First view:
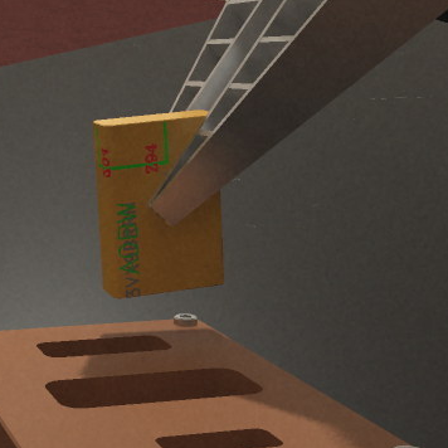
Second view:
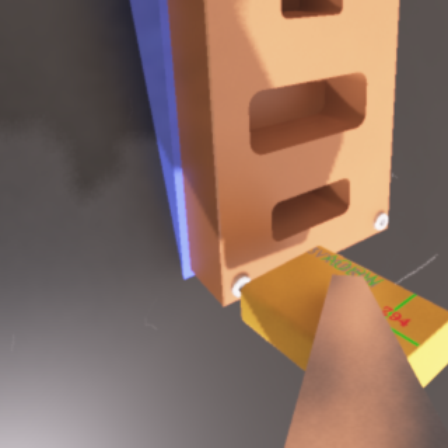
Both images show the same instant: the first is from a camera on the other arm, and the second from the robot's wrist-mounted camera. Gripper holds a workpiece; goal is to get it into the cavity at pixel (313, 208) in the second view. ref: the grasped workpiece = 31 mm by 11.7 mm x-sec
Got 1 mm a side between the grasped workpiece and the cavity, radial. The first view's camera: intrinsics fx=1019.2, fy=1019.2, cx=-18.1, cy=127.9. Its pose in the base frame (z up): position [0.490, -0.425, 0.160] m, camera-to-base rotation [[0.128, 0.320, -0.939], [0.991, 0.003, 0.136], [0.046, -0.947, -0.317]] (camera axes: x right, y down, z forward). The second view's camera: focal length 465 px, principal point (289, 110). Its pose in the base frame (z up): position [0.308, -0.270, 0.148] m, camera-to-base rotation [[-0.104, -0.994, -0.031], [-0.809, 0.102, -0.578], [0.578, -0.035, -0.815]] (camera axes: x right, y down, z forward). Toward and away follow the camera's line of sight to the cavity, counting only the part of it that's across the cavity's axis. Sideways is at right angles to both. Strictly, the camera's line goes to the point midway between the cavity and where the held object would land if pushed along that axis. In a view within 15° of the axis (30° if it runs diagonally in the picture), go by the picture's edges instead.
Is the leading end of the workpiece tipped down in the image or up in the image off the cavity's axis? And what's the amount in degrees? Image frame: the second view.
Down, 5.5°

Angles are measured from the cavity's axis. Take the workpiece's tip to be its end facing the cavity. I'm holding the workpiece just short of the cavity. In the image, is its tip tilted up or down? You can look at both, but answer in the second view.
Down

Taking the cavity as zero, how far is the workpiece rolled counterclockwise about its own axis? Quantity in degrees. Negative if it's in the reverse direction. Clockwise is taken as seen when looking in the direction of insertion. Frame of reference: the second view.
-0.7

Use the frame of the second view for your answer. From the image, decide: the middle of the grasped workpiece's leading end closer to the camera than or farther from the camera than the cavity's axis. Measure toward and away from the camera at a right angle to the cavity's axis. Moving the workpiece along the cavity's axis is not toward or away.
Closer

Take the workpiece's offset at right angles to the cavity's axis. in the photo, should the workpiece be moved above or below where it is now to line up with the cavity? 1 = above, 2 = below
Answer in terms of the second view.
1

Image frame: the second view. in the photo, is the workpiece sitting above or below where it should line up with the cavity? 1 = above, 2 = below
2
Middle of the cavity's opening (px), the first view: (103, 346)
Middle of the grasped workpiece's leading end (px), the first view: (163, 285)
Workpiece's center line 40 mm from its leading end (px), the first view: (155, 137)
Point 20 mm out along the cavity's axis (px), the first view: (103, 267)
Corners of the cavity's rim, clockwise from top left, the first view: (33, 343), (155, 334), (176, 349), (48, 358)
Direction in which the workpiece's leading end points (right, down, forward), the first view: [0.07, 0.99, 0.14]
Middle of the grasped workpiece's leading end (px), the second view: (284, 281)
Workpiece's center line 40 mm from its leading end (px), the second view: (401, 355)
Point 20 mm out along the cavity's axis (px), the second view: (357, 234)
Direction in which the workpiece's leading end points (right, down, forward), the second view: [-0.66, -0.15, 0.73]
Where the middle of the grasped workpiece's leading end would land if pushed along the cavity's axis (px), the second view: (262, 261)
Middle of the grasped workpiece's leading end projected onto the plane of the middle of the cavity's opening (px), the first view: (163, 329)
